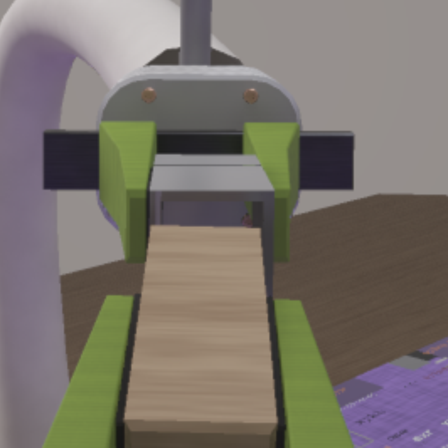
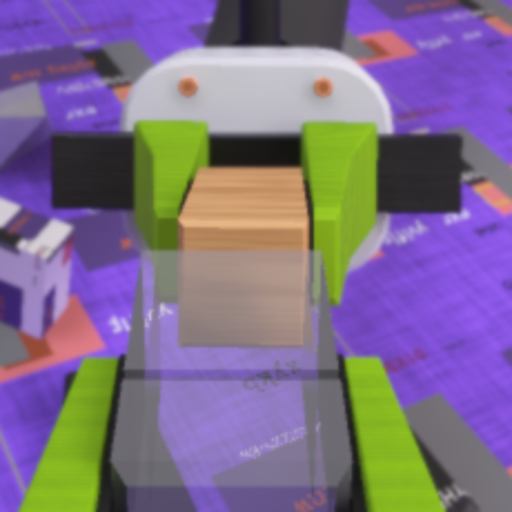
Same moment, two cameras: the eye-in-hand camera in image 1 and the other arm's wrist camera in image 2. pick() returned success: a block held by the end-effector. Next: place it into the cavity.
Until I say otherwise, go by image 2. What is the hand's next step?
Tilt the block's rear end 2° left and 19° closer to the camera, pivoting on its tip. Move the block 1.8 mm left. Then guide it straight in.
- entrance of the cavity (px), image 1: [211, 251]
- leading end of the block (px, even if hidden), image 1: [204, 267]
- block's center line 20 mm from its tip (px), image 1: [202, 345]
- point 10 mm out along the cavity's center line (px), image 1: [213, 268]
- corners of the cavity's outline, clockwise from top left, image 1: [160, 201], [263, 201], [261, 301], [159, 302]
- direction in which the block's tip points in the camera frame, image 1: [0.01, -0.37, 0.93]
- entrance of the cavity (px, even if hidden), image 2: [231, 323]
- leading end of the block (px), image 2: [242, 286]
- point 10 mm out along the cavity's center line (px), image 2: [231, 281]
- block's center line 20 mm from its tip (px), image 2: [246, 251]
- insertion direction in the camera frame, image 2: [0.00, 0.39, -0.92]
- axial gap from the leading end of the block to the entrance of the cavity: 9.1 mm
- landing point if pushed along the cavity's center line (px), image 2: [243, 324]
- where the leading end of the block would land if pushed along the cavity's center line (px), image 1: [202, 252]
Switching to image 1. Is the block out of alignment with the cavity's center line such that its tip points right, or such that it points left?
right
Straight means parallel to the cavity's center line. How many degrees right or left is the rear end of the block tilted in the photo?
5° left.
